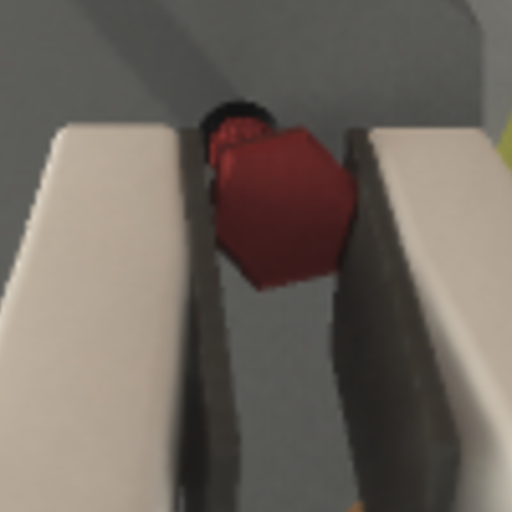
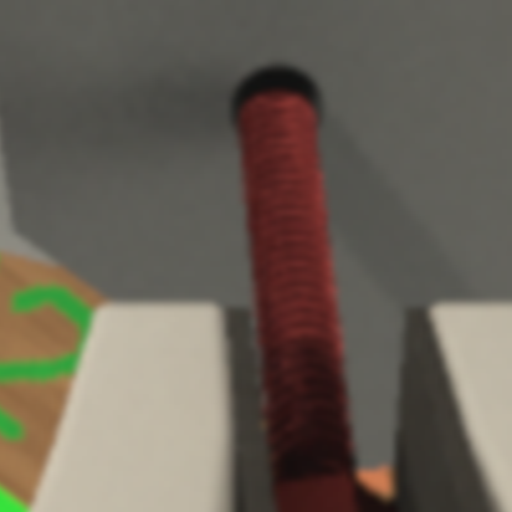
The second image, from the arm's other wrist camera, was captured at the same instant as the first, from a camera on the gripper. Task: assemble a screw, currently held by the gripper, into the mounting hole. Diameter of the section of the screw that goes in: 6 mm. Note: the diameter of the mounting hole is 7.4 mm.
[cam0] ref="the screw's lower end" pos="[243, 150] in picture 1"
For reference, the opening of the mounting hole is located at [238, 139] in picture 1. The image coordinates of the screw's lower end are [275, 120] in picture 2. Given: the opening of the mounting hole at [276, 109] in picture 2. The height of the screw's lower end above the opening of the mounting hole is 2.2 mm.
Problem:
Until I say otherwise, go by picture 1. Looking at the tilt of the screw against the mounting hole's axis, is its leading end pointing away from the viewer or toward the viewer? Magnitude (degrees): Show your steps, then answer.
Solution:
If it were straight, the screw would be seen about 26° from end-on
It's seen about 6° from end-on
Its tail end leans 26 - 6 = 20° toward the viewer, so its leading end points away from the viewer
=> Away, 20°
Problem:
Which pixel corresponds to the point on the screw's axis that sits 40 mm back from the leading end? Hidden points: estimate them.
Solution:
[280, 207]
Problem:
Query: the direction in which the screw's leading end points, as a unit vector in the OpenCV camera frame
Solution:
[0.02, -0.13, 0.99]
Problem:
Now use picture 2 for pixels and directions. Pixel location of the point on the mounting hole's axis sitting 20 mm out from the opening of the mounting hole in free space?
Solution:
[296, 217]
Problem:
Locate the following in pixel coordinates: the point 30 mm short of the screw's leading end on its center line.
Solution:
[308, 426]
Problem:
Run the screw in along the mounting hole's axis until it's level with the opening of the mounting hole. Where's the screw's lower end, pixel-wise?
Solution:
[273, 109]
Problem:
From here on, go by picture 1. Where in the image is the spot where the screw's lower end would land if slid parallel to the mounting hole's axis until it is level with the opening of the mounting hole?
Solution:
[241, 139]
